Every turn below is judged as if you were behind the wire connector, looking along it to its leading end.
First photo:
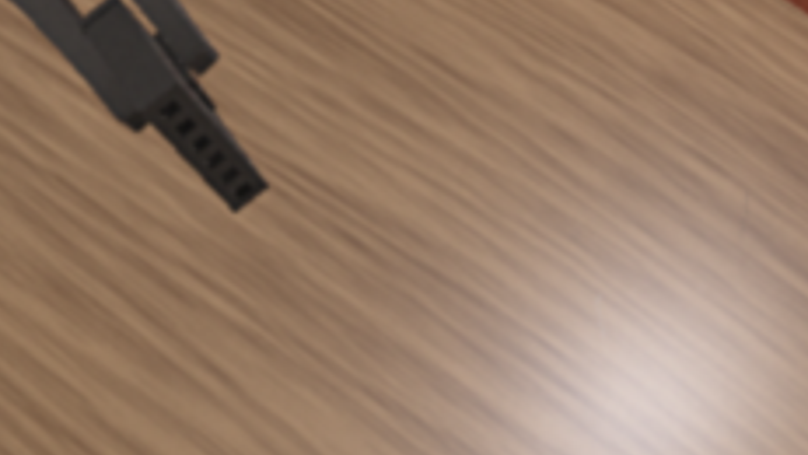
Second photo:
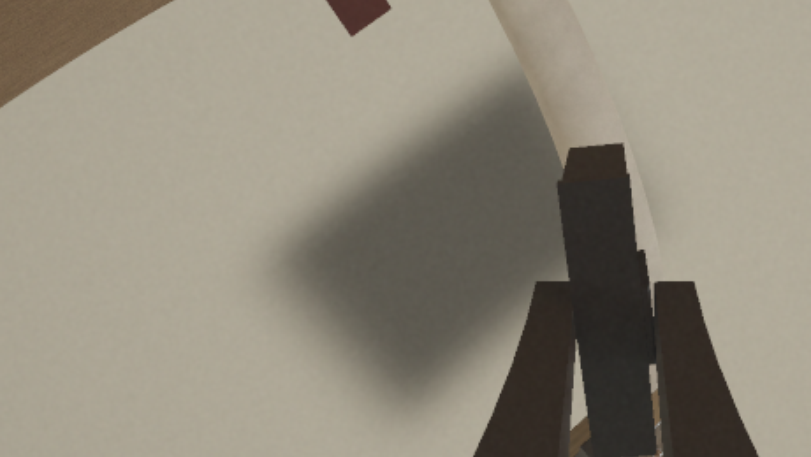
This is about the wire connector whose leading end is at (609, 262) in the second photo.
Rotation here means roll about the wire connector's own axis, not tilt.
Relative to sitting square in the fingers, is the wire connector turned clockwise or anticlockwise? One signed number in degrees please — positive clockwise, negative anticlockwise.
-6

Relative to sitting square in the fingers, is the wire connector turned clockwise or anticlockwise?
anticlockwise
